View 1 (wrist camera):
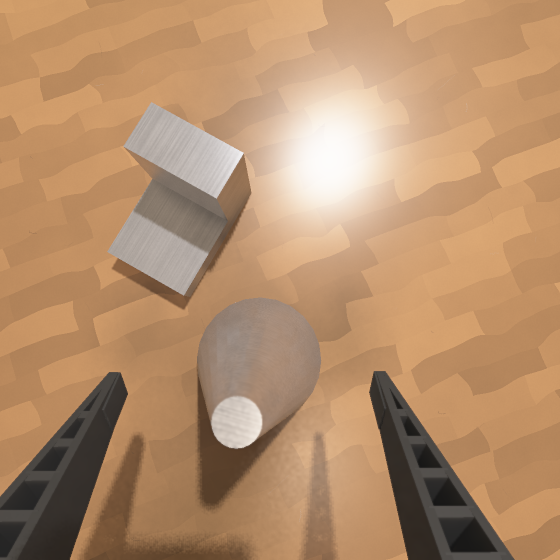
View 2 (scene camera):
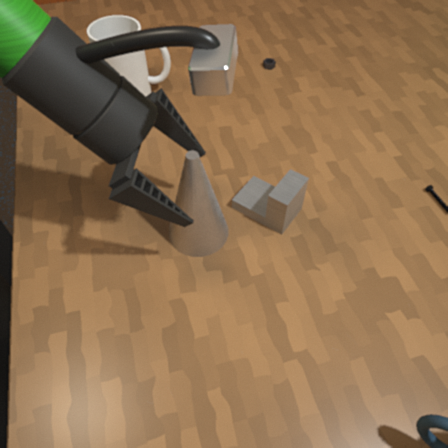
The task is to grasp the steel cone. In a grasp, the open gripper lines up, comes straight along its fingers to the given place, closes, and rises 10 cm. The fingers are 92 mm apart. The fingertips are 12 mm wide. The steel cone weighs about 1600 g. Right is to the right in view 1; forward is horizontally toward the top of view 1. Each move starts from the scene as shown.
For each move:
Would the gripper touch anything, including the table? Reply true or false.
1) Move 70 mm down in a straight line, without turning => false
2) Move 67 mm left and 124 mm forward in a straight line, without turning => false
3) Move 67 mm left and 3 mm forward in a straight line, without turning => true
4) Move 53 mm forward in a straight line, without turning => false
